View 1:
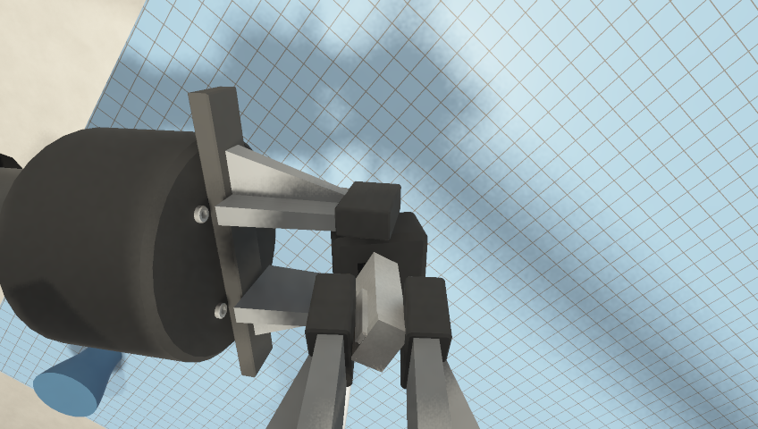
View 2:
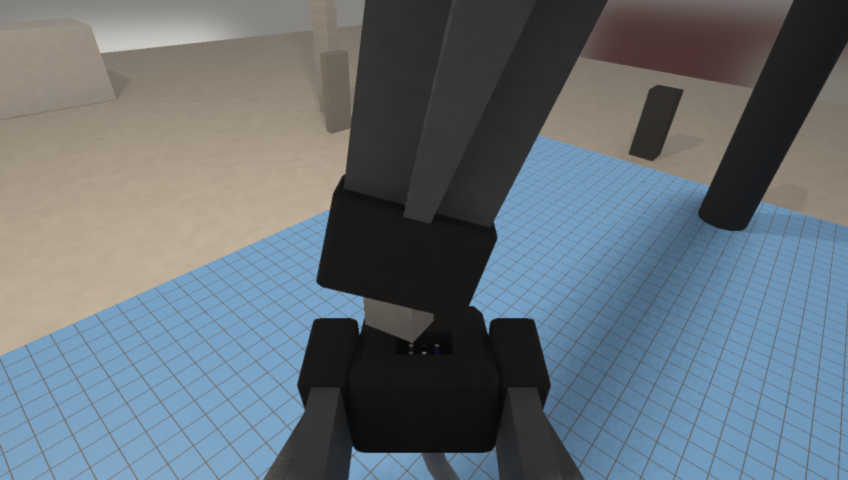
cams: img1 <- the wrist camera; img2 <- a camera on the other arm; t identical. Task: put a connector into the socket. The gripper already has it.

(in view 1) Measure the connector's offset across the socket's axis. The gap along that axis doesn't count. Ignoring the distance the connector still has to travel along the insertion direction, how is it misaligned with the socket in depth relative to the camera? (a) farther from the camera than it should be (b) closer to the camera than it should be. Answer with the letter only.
b
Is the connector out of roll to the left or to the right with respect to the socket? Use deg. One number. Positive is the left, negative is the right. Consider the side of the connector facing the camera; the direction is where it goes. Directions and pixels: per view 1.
-30
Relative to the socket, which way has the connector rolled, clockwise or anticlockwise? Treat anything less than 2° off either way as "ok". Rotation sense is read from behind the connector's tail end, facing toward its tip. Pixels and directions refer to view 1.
clockwise
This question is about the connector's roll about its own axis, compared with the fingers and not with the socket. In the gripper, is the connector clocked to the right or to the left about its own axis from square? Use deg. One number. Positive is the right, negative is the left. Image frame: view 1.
29
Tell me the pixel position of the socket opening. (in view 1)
(371, 278)
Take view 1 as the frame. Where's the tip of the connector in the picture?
(375, 271)
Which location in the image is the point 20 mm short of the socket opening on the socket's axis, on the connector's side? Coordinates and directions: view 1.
(383, 324)
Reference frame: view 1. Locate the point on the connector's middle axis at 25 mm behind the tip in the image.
(379, 335)
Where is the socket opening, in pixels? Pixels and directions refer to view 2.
(424, 342)
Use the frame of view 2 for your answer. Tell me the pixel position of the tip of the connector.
(399, 323)
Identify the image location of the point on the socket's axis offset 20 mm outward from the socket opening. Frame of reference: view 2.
(424, 243)
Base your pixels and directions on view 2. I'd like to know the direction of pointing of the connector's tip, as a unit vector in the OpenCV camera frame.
[-0.01, 0.90, 0.44]
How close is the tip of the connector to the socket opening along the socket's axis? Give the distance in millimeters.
3.7 mm
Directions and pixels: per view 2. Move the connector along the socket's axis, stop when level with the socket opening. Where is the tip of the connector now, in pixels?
(399, 340)
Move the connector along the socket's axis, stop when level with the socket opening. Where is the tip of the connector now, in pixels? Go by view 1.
(373, 264)
